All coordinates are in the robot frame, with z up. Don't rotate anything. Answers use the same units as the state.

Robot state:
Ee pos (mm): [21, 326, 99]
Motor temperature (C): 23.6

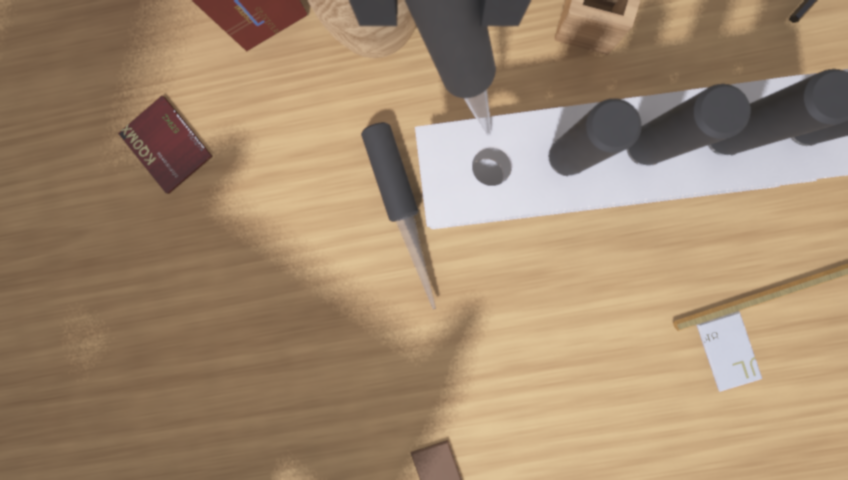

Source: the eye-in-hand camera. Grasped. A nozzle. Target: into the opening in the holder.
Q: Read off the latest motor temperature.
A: 23.6 C
